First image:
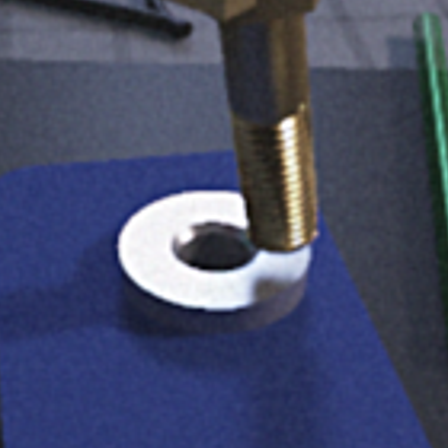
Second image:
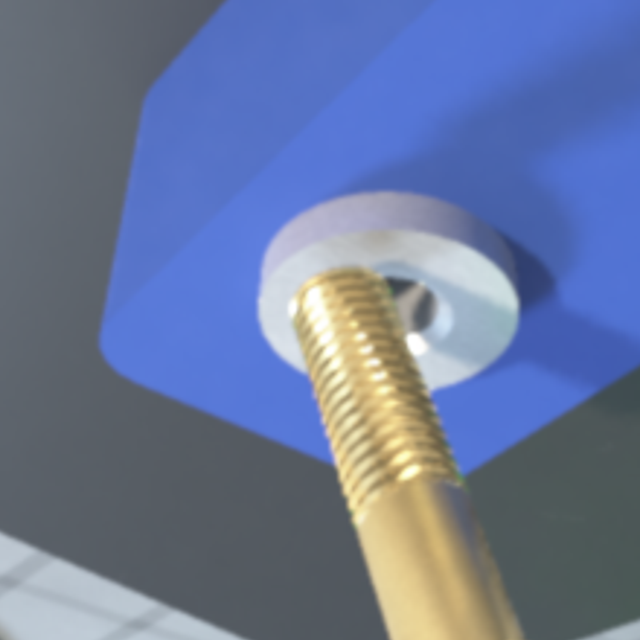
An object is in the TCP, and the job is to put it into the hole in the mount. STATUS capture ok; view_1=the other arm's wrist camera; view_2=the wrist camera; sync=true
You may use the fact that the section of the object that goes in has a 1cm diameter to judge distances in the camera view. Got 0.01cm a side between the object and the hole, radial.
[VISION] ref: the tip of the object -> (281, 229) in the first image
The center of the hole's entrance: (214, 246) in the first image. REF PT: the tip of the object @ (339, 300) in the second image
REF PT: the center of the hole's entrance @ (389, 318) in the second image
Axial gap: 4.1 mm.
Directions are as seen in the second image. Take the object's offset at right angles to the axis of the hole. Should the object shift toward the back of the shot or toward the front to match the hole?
Toward the back
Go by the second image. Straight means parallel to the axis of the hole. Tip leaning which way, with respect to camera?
Away from the camera.
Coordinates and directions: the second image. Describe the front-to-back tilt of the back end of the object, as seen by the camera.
Leaning toward the camera
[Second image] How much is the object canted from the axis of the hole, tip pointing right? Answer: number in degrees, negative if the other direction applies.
-16.1
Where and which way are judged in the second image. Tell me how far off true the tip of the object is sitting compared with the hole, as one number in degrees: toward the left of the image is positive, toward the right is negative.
16.1°
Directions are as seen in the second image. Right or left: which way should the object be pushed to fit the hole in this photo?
It should be pushed to the right.
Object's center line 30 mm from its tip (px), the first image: (265, 64)
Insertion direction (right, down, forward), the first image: [-0.02, 0.76, 0.65]
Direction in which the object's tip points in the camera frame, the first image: [0.13, 0.57, 0.81]
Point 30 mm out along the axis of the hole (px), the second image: (386, 582)
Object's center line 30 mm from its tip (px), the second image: (430, 562)
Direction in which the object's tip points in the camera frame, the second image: [-0.32, -0.74, 0.59]
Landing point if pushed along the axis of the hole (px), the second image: (340, 267)
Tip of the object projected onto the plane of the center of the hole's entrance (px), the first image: (279, 253)
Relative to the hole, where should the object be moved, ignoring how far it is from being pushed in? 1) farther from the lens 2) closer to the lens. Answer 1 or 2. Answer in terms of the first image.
1
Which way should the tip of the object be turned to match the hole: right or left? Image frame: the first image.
Left
